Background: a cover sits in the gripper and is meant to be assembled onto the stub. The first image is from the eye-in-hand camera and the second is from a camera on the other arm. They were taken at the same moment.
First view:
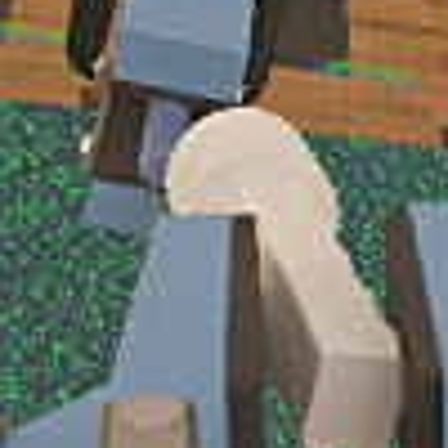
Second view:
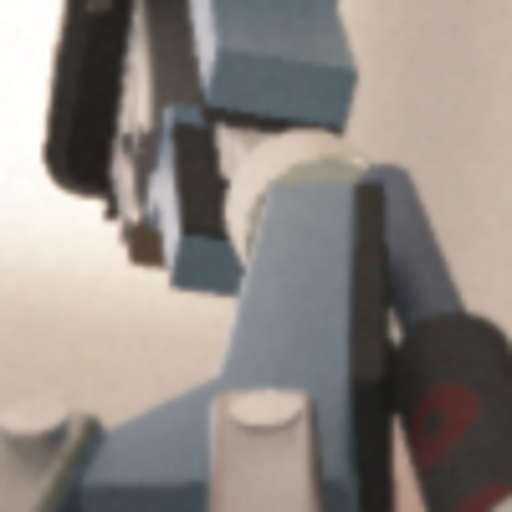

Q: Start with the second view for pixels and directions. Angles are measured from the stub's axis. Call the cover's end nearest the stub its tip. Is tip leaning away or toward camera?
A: toward
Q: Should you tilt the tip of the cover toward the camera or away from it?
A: away
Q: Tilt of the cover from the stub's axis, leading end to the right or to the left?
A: Right
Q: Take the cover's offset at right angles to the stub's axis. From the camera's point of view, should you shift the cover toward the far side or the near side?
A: The near side
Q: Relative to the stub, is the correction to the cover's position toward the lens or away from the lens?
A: Toward the lens
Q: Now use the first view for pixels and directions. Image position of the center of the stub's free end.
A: [160, 171]
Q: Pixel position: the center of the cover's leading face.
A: [238, 176]
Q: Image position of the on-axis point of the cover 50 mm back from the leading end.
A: [333, 360]
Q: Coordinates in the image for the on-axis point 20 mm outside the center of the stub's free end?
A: [150, 235]
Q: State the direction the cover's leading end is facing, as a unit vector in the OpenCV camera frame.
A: [-0.18, -0.37, 0.91]
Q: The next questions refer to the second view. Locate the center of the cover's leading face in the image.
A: [328, 240]
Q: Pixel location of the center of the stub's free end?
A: [383, 187]
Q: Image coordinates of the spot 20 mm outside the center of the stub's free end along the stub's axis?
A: [356, 115]
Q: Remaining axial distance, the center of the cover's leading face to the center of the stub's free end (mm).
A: 8.7 mm
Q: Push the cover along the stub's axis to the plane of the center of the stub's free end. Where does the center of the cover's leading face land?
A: [338, 277]
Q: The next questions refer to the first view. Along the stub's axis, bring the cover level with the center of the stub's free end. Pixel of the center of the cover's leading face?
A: [239, 151]
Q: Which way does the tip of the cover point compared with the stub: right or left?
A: Left
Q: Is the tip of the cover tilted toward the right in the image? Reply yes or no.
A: no
